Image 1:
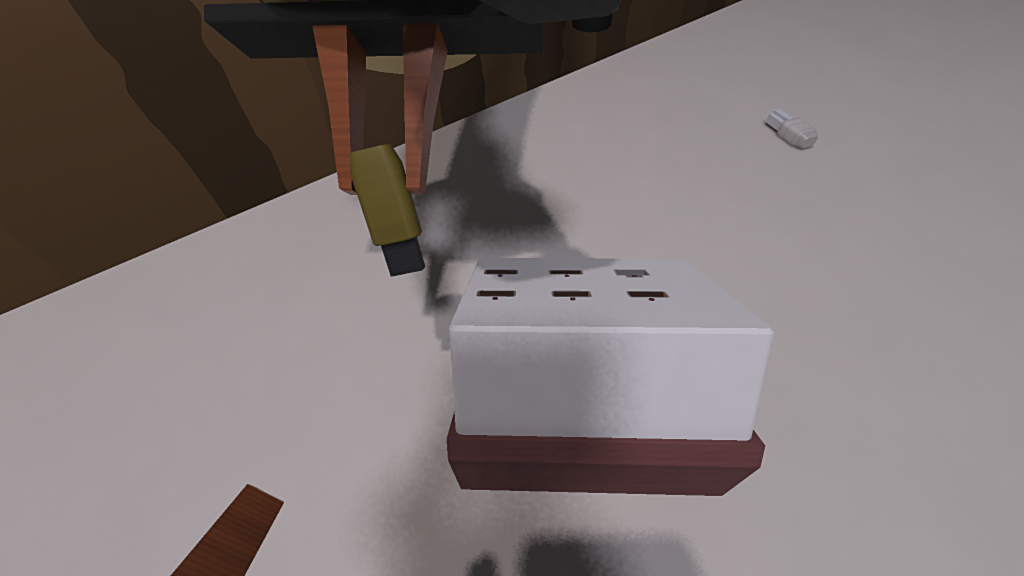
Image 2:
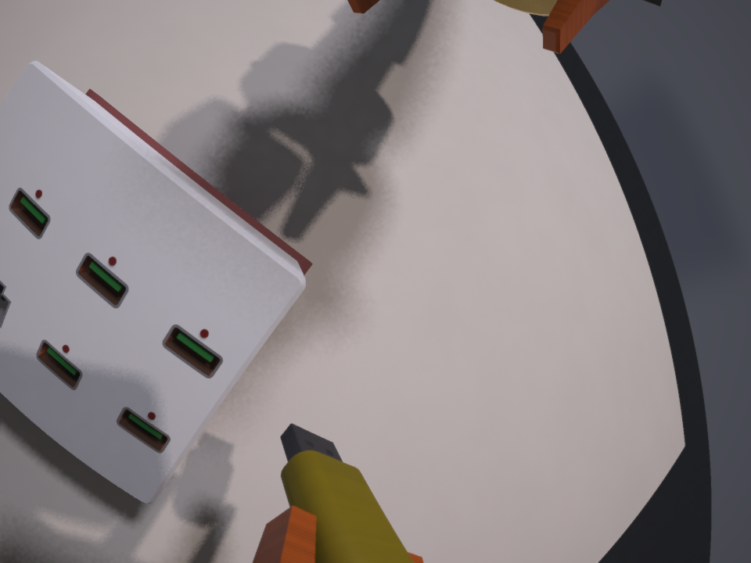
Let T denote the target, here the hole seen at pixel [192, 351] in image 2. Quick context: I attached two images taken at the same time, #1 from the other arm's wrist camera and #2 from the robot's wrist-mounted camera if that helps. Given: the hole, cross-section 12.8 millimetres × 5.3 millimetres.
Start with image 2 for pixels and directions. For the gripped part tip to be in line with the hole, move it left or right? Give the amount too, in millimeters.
Left, 29 mm

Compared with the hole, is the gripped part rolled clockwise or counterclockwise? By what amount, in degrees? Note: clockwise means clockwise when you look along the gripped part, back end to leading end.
0°

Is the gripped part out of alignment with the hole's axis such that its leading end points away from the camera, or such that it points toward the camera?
Toward

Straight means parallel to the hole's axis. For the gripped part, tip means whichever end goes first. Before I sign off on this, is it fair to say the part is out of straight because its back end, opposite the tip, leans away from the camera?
Yes

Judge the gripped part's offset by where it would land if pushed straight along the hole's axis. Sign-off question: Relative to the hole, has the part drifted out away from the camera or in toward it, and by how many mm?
Out away from the camera, 12 mm

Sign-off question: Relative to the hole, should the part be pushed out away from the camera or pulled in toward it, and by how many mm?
In toward the camera, 12 mm

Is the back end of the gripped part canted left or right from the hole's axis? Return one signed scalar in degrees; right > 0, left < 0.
11

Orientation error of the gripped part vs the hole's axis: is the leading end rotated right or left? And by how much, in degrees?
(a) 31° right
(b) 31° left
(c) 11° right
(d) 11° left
d
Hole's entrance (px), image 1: (496, 293)
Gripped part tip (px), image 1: (408, 272)
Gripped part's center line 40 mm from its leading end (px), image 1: (373, 157)
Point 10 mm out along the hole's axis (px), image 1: (495, 266)
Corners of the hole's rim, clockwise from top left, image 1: (479, 290), (514, 291), (513, 296), (477, 296)
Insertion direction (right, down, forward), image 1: [0.01, 0.94, 0.33]
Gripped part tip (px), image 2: (307, 439)
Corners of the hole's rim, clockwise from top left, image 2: (175, 326), (221, 359), (209, 376), (163, 344)
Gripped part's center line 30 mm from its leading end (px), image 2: (352, 543)
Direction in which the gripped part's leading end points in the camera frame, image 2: [-0.37, -0.26, 0.89]
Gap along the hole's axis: 8 mm
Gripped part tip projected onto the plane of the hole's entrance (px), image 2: (304, 422)
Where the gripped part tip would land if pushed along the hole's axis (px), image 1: (410, 293)

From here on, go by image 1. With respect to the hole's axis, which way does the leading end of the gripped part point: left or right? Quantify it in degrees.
Right, 11°

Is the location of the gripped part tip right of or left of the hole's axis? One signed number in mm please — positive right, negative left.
-31

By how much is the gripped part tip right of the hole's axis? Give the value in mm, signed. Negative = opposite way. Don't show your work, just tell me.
-31
